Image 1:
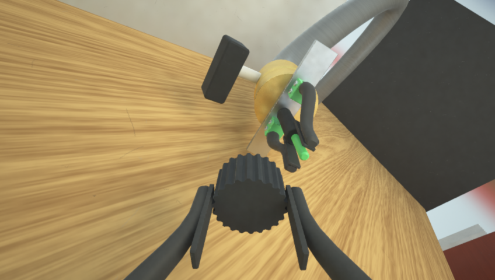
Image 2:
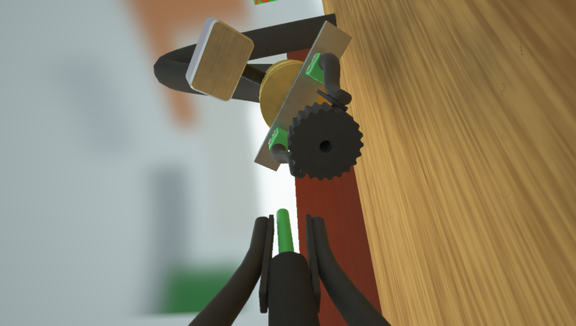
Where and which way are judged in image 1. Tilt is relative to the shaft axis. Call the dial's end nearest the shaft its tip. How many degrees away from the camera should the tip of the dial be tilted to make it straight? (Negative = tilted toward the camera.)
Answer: 4°
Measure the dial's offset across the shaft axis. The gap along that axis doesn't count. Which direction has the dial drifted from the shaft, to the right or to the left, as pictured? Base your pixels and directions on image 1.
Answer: It has drifted to the left.
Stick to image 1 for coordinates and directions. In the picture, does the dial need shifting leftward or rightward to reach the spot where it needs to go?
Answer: It needs shifting rightward.
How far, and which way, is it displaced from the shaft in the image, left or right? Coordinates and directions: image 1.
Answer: 33.5 mm left
